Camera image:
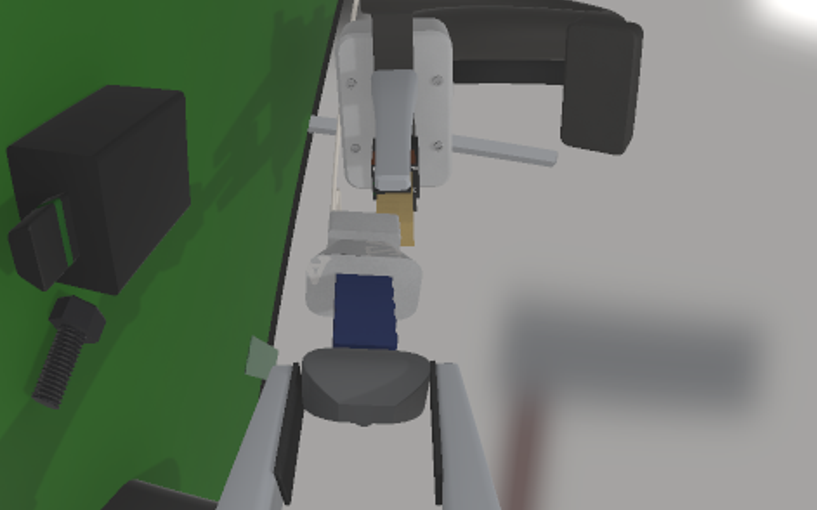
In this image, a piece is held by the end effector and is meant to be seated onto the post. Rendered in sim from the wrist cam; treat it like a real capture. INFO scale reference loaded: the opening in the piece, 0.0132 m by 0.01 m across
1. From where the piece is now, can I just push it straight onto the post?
Not yet. Tilt the piece's rear end 3° left, pivoting on its leading end. Twist it 8° counterclockwise, as seen from its rear end. Shift the piece 10.3 mm right and 0.7 mm away from the camera. Then push it straight on.
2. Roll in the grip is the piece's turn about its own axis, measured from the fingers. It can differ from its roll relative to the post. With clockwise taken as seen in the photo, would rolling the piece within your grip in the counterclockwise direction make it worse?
No
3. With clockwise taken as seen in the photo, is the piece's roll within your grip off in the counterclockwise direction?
No
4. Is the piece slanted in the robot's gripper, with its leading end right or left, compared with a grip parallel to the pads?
left
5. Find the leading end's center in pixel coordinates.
(362, 237)
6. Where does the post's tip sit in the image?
(394, 234)
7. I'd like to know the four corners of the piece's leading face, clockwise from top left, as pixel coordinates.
(329, 209), (399, 213), (393, 262), (327, 259)
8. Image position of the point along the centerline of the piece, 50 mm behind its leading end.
(364, 342)
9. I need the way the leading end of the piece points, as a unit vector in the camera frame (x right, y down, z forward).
[-0.08, -0.49, 0.87]
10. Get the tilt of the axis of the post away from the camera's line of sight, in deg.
33°
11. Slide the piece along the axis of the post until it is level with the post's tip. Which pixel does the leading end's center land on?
(363, 231)
